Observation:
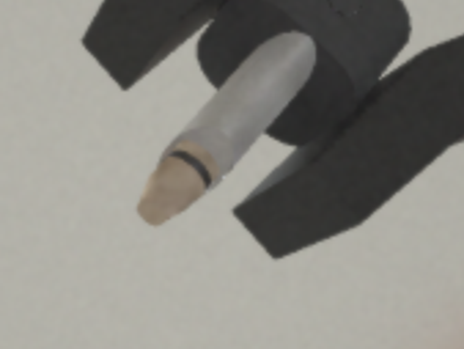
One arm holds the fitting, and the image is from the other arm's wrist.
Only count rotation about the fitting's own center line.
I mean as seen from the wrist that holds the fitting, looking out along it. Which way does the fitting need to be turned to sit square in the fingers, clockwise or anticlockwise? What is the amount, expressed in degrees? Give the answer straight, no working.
2.6° anticlockwise

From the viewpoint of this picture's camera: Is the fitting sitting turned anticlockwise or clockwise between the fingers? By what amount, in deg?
2.6° anticlockwise

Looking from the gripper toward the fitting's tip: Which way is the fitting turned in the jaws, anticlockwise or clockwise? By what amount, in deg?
2.6° clockwise

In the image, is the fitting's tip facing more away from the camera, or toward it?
Toward
